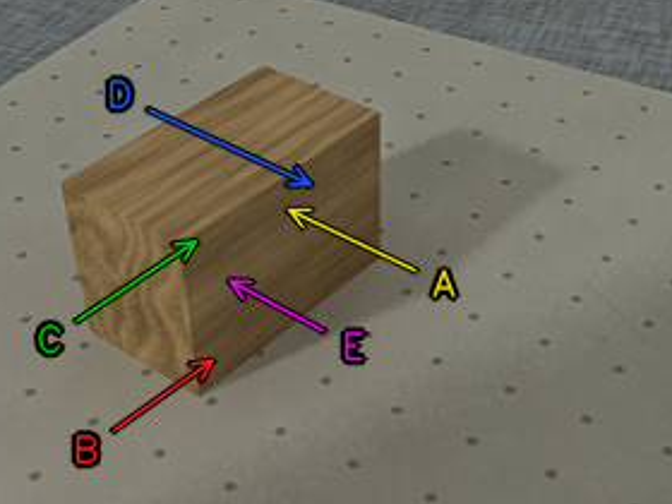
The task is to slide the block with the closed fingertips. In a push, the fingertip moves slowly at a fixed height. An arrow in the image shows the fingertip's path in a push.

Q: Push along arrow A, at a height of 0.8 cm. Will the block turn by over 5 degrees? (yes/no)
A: yes
